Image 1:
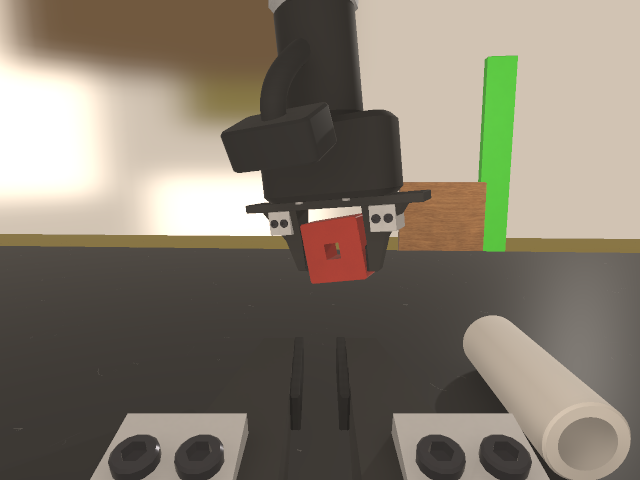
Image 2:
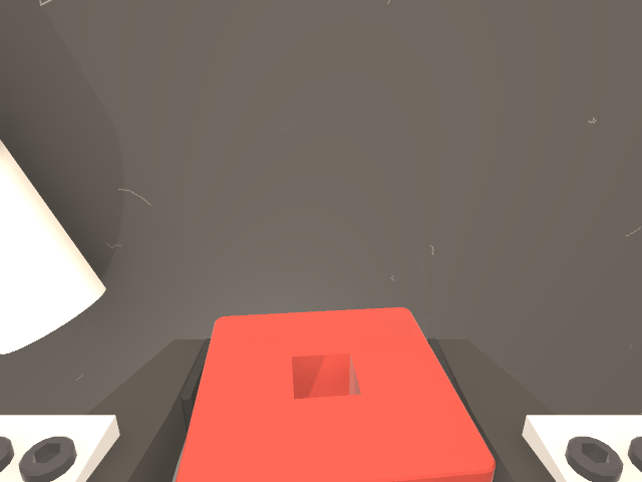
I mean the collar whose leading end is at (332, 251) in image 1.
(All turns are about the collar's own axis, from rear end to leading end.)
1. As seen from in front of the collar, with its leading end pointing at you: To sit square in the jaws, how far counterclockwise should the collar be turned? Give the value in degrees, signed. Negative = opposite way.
-6
